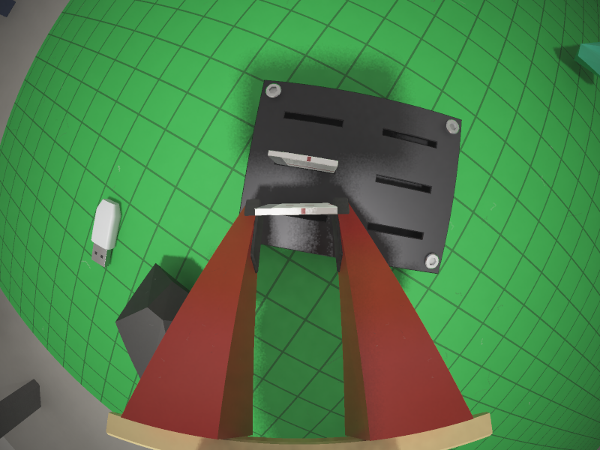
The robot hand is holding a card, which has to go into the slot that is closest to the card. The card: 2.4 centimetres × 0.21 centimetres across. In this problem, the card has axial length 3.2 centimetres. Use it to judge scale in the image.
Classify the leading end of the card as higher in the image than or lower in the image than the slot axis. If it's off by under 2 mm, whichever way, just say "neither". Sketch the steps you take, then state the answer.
Leading end at (298, 206), slot at (297, 213)
Gap along the axis ≈ 0.8 mm
Pushed straight in, it lands at (298, 206)
Its miss has a component of 7.5 px toward the top of the picture
Scale that way ≈ 2.46 px/mm
Offset = 7.5 / 2.46 = 3.0 mm
=> higher
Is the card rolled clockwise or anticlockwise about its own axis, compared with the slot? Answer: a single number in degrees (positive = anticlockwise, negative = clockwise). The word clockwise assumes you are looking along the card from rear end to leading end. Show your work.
Across its leading end, its midline runs from (268, 206) to (327, 205)
Matched to the slot, that would run from (268, 201) to (327, 211)
So it's rolled about 11° anticlockwise
=> 11
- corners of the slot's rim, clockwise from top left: (268, 205), (327, 215), (326, 221), (267, 211)
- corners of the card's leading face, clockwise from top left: (268, 204), (327, 202), (327, 208), (268, 209)
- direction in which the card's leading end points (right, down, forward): [0.01, -0.11, 0.99]
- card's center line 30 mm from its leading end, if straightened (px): (290, 208)
